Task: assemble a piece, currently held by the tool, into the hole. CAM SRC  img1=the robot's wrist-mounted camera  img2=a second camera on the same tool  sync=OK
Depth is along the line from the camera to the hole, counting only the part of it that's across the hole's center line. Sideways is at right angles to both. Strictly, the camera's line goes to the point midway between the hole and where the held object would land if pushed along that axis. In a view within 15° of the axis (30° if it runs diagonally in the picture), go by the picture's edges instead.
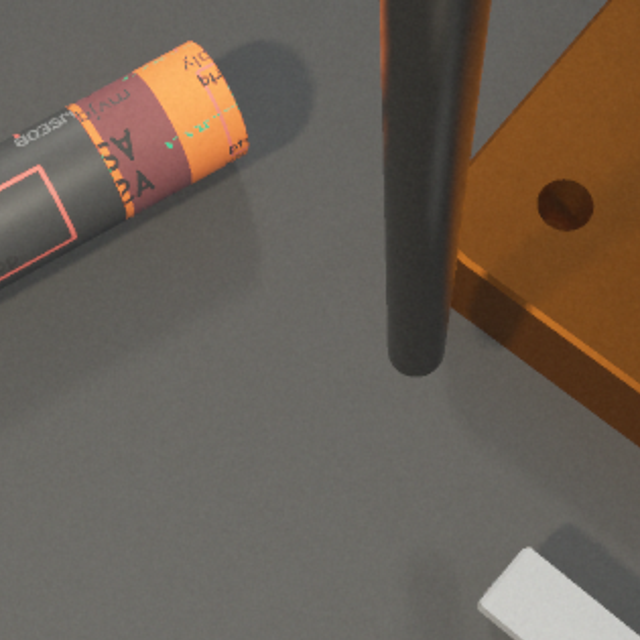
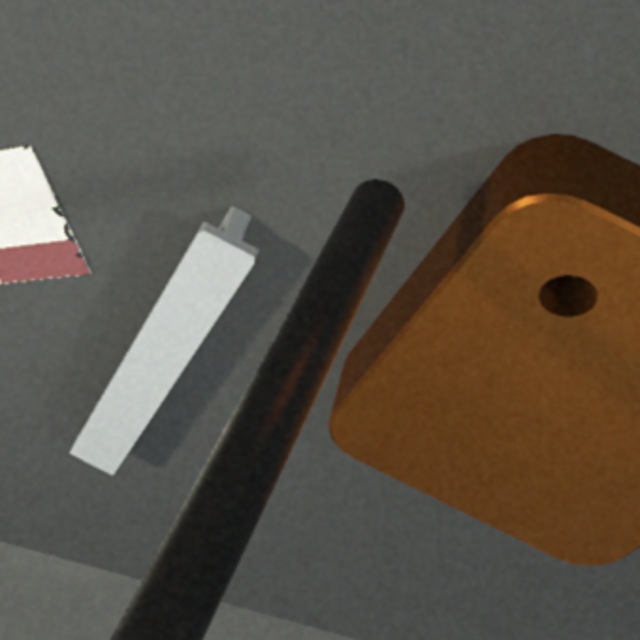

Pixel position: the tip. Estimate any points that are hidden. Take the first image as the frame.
(416, 349)
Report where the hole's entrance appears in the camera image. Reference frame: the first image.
(565, 205)
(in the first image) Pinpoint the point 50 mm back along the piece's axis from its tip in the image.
(423, 208)
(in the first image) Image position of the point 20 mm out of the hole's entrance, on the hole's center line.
(601, 132)
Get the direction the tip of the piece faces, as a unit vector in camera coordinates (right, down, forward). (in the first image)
[0.10, 0.17, 0.98]
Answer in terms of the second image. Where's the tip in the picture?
(377, 202)
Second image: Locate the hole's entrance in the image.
(567, 296)
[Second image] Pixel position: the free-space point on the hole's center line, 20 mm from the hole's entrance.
(561, 391)
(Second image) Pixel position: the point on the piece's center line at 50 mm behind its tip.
(263, 428)
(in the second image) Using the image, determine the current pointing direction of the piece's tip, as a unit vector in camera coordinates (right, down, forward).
[0.43, -0.59, 0.68]
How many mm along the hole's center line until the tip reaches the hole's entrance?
3.7 mm
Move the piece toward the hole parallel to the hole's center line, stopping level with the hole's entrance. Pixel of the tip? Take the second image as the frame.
(381, 187)
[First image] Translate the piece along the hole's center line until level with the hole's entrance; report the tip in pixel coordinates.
(413, 359)
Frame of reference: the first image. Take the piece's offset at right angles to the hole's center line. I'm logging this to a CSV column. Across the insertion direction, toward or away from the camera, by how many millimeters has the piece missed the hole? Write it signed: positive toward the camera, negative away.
30.0
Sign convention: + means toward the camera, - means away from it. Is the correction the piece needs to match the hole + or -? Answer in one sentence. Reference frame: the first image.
The correction is -.
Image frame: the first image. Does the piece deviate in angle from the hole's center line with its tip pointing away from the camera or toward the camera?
Away
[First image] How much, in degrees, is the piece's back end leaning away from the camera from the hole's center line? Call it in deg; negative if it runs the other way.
-6
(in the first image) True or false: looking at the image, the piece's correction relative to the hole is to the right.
True
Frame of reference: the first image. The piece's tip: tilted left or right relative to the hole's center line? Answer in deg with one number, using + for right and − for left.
4
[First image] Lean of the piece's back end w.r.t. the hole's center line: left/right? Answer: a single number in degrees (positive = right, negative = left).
-4
